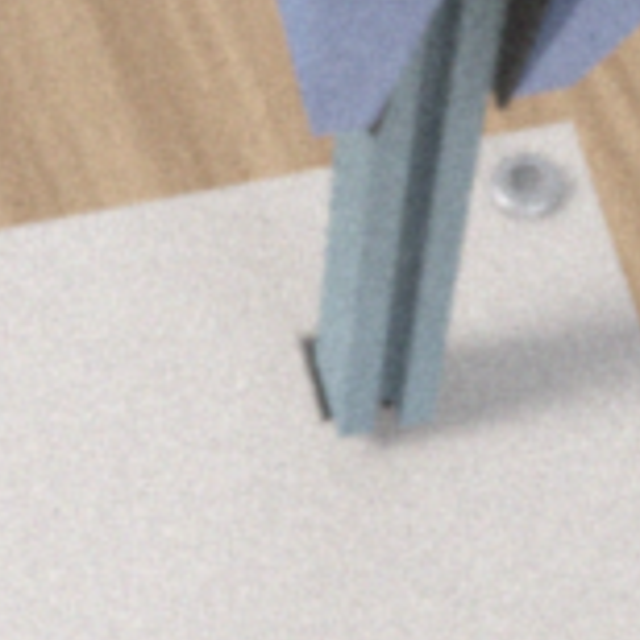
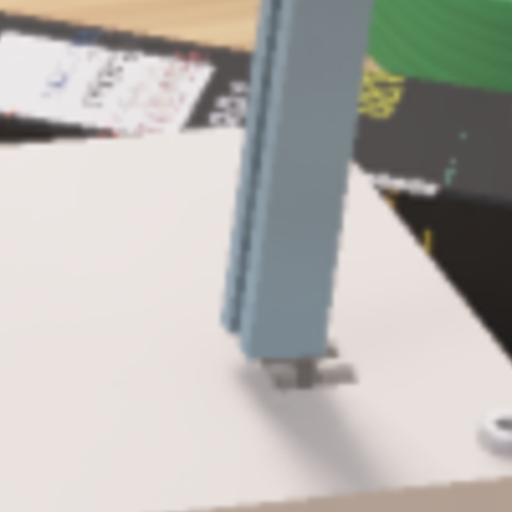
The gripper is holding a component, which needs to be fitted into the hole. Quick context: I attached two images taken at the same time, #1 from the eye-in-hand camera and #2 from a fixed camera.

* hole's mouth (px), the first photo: [359, 367]
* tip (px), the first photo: [373, 389]
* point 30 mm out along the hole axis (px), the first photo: [395, 156]
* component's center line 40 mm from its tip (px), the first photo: [415, 66]
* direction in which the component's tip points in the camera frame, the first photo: [0.02, 0.42, 0.91]
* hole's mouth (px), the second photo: [306, 364]
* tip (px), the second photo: [272, 338]
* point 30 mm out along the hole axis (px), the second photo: [335, 53]
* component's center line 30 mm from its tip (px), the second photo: [313, 23]
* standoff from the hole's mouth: 2.9 mm
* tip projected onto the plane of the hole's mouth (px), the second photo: [269, 367]
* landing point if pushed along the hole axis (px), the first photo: [370, 406]
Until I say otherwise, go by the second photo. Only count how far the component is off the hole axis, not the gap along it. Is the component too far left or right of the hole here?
left
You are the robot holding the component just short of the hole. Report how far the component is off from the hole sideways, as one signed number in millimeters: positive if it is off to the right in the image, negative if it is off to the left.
-3.2 mm
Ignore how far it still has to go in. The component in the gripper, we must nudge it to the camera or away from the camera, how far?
Away from the camera, 1.2 mm.
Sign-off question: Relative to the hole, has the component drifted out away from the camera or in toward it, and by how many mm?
In toward the camera, 1.2 mm
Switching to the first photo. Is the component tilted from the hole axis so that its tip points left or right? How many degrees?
right, 1°
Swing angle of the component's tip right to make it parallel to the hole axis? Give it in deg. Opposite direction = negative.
-1
